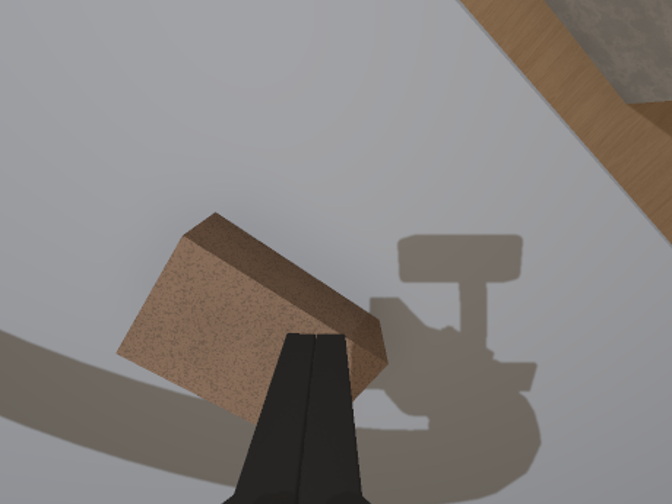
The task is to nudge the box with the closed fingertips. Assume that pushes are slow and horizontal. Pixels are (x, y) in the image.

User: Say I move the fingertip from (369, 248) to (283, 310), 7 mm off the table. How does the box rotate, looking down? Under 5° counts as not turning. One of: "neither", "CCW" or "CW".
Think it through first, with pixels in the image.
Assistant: In the image, it goes mostly left.
The center of mass is at (262, 334). Projected to the push's height, it's at (267, 321).
The push's line passes through the center of mass.
Pushing left, through the center of mass, slides it with almost no turn.
Answer: neither
